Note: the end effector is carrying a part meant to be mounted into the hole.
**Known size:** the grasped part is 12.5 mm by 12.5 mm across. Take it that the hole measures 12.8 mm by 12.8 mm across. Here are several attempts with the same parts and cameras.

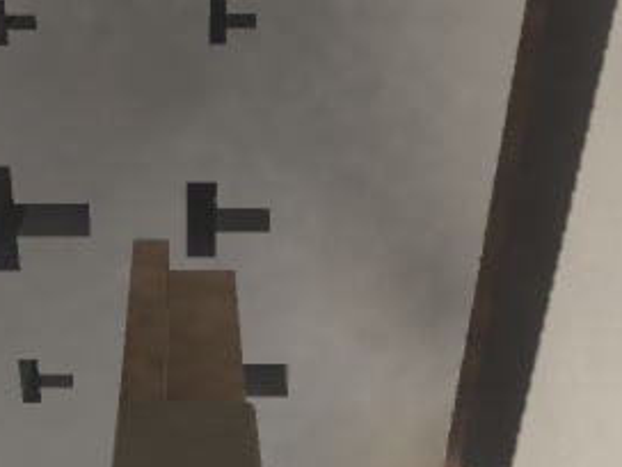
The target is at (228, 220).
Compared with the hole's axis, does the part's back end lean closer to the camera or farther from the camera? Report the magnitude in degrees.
farther, 2.7°

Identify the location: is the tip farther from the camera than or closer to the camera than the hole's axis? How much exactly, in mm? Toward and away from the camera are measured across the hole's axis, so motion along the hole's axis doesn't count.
closer, 5 mm

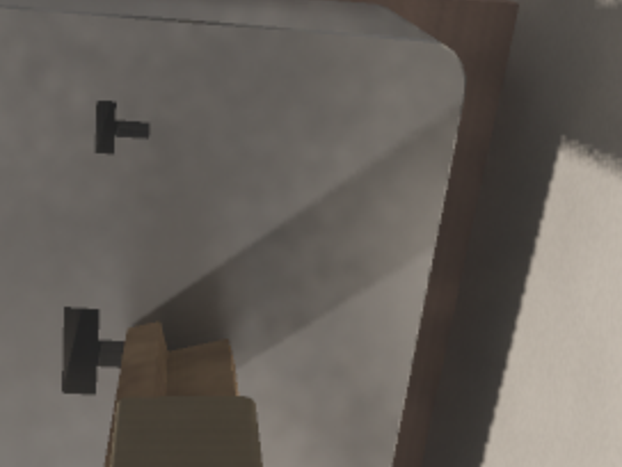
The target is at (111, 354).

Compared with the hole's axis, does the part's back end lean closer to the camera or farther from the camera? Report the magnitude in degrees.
closer, 5.4°

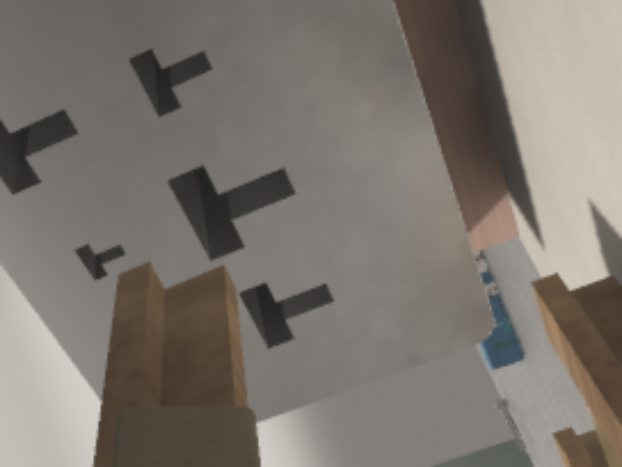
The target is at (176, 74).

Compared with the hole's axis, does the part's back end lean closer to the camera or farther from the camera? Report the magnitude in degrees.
closer, 9.4°

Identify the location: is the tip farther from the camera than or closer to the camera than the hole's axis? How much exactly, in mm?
0 mm

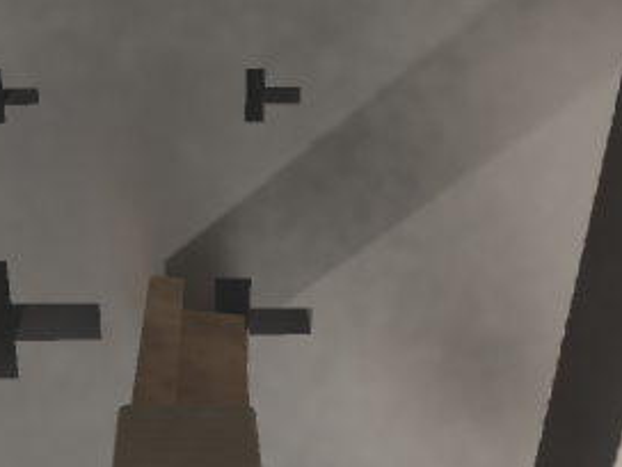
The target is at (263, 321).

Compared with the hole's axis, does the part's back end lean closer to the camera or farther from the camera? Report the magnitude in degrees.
closer, 2.3°

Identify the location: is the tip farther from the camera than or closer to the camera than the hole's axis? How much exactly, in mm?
closer, 1 mm

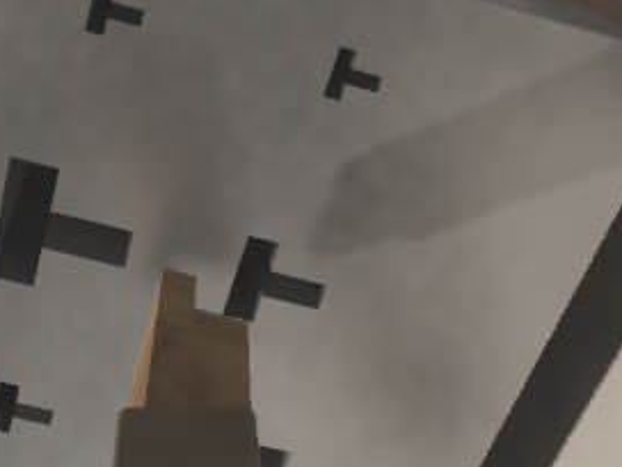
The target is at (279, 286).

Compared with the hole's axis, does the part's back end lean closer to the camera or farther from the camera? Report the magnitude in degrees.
closer, 0.9°

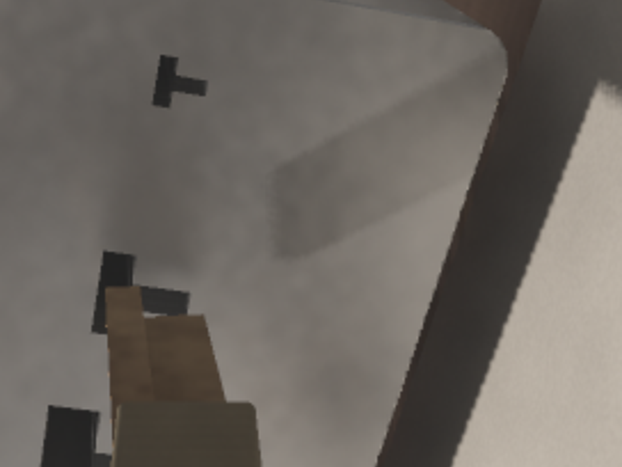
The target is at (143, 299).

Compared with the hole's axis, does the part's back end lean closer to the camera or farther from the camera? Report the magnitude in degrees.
closer, 1.9°

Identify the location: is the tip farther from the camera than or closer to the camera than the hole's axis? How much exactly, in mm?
0 mm

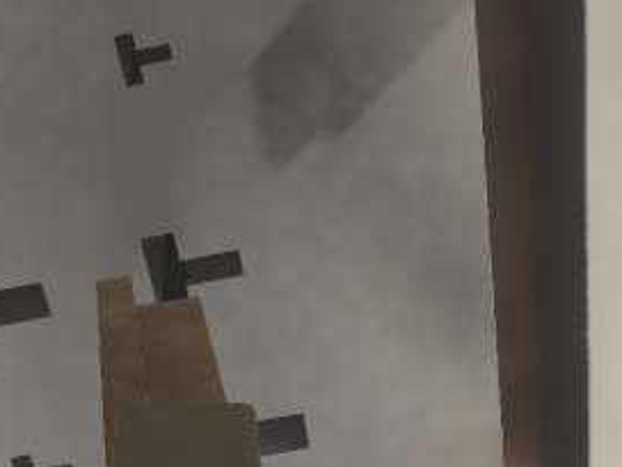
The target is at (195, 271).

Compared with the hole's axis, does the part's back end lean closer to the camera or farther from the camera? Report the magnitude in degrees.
closer, 1.8°

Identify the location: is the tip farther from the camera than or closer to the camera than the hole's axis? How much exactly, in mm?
farther, 1 mm

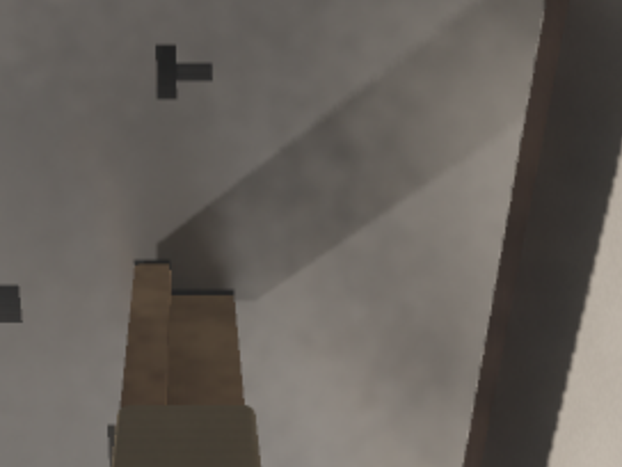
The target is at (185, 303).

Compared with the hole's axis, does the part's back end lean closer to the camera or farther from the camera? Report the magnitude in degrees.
0.0°

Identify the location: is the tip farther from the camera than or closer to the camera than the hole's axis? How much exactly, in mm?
0 mm
